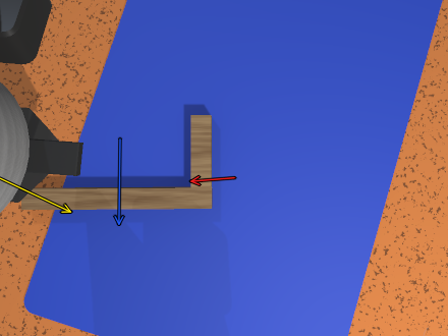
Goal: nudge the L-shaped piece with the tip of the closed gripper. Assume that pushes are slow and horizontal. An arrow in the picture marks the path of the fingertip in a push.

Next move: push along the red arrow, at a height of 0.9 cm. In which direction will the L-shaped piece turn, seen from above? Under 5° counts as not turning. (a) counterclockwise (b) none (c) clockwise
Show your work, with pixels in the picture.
The push goes from [234, 177] to [191, 181].
In the picture, it goes mostly left.
The center of mass is at [141, 185].
The push's line passes through the center of mass.
Pushing left, through the center of mass, slides it with almost no turn.
Answer: b
